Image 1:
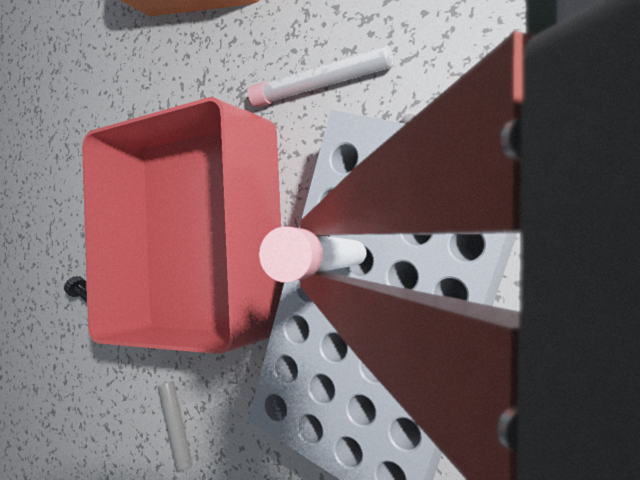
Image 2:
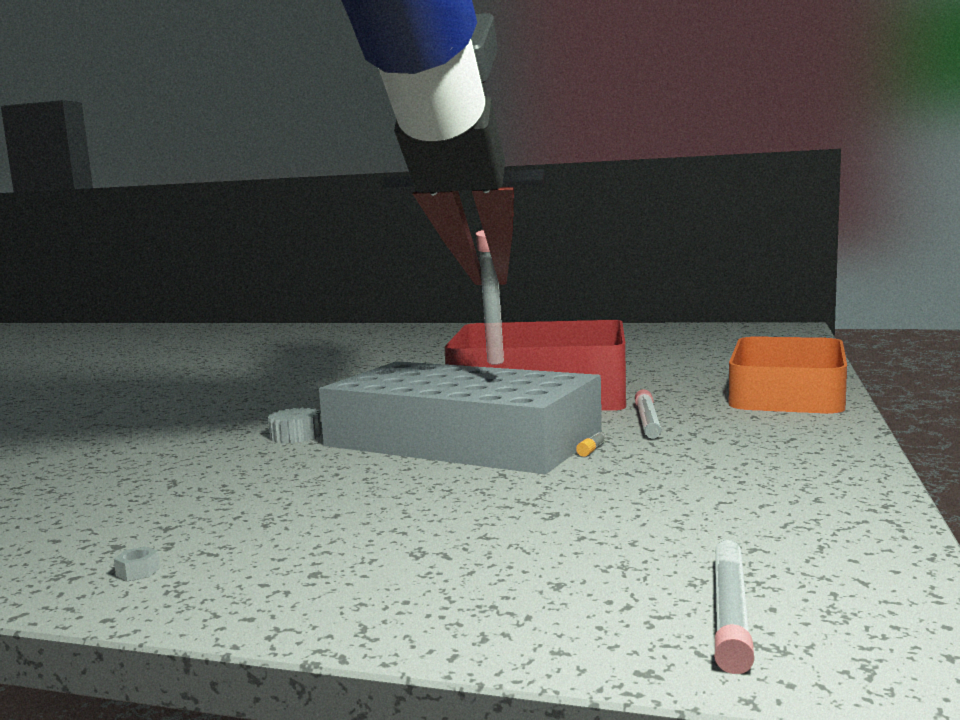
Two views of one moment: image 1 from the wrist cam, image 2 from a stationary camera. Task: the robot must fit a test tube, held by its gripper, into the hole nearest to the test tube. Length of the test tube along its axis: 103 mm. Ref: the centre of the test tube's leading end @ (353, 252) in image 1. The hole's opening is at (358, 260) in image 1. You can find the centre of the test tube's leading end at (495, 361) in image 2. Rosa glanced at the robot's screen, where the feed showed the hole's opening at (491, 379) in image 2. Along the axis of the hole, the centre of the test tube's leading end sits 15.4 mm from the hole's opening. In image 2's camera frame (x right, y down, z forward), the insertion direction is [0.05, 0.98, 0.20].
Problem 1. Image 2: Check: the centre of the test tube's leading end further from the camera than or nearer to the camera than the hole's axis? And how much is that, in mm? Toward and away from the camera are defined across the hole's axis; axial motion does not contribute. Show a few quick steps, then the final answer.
Image 2: leading end at (495, 361), hole at (491, 379)
Image 1: leading end at (353, 252), hole at (358, 260)
Let g be the gap along the axis, d the offset away from image 2's camera, and s the offset to the right in image 2
s ≈ 3.9 mm
In image 2 it looks 13.9 mm out along the axis: 0.98 g + 0.22 d = 13.9
In image 1 it looks 2.1 mm out along the axis: 0.41 g + 0.91 d + 0.07 s = 2.1
Solving: g = 15.3 mm, d = -4.9 mm
Final answer: 4.9 mm nearer

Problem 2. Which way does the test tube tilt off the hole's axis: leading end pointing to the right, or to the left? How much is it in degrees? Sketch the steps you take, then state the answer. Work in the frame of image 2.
Leading end at (495, 361)
50 mm back along its center line: (491, 301)
If it were straight, that would be at (492, 297)
The difference has a component of 1.6 px to the left
At about 1.33 px/mm, that's 1.6 / 1.33 = 1.2 mm
Its back end leans asin(1.2 / 50) = 1° that way, so its leading end points to the right
Final answer: 1 degree right

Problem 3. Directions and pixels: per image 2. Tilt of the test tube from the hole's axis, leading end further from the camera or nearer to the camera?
further
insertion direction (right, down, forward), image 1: [0.48, 0.00, 0.87]
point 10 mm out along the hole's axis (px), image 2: (490, 367)
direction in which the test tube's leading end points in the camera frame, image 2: [0.07, 0.90, 0.43]
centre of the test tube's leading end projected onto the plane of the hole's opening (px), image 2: (496, 381)
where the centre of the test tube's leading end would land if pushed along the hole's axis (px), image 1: (365, 252)

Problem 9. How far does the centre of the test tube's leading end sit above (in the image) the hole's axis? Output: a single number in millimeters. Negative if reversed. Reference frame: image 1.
4.3

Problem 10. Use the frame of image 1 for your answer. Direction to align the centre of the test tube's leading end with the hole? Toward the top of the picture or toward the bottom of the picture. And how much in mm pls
4.3 mm down
